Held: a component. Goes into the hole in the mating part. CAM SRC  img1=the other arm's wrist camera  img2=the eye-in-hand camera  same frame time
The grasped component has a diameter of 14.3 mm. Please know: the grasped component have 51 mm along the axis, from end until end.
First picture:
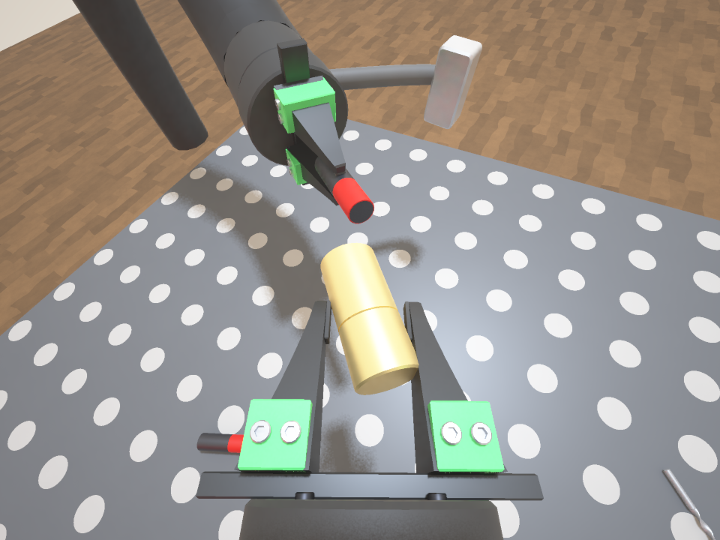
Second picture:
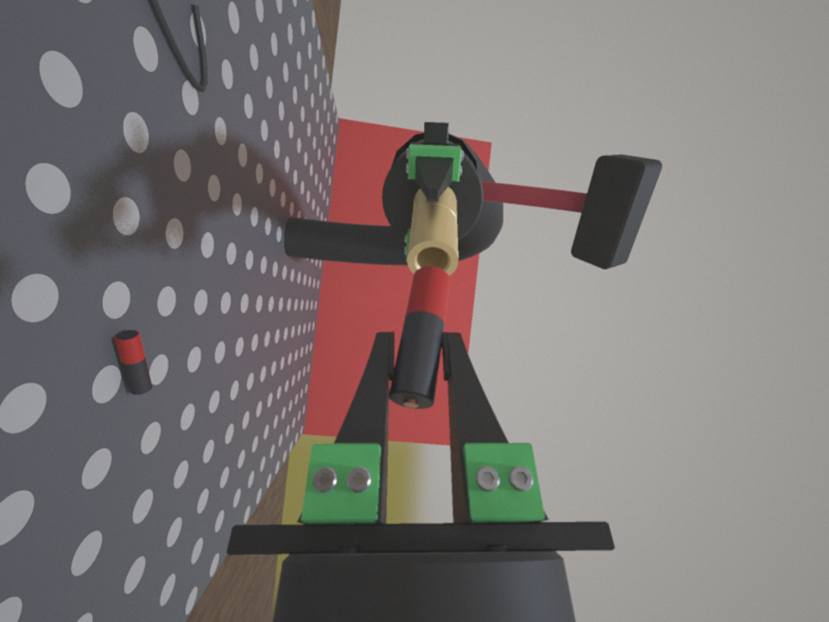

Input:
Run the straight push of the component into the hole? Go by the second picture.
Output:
No. Swing the component's back end 5° right and 8° towards the camera, pivoting on its tip. Move the component 0.0146 m away from the camera. Then push it straight in.
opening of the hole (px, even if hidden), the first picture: (347, 261)
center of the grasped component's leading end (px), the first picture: (361, 212)
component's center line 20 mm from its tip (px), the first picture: (345, 190)
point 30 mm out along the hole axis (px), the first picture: (331, 214)
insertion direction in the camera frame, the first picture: [0.29, 0.78, -0.56]
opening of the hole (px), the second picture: (432, 261)
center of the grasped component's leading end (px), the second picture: (431, 277)
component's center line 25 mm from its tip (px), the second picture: (422, 332)
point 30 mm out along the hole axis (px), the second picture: (430, 308)
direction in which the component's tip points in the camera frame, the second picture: [0.16, -0.81, 0.57]
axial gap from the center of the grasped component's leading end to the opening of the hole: 0.0275 m
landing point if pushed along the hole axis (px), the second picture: (433, 235)
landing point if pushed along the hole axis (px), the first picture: (379, 254)
